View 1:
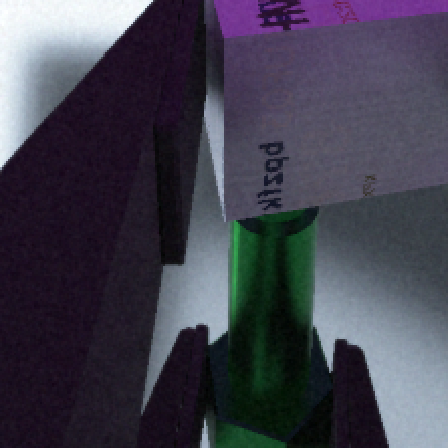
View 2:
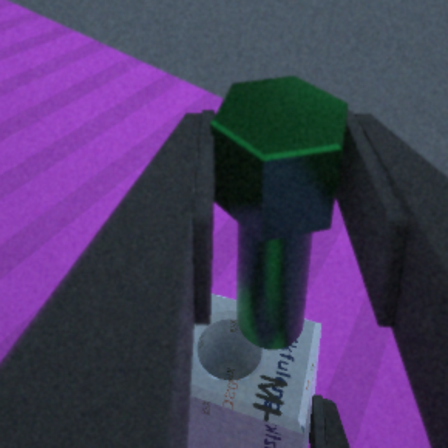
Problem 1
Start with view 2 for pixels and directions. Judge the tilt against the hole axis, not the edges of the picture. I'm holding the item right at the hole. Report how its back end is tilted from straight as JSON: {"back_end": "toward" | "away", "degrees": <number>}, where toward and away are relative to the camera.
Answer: {"back_end": "toward", "degrees": 6}

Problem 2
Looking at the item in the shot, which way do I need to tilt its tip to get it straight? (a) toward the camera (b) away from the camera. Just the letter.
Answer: a

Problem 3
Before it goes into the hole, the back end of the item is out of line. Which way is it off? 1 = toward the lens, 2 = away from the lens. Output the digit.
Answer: 1

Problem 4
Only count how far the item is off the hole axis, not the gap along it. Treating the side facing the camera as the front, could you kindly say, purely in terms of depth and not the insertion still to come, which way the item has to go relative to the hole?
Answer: Toward the back

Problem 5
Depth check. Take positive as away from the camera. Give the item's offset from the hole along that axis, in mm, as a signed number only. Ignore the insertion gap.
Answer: -1.6

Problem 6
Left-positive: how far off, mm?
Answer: -8.6 mm

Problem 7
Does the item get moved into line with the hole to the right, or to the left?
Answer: left
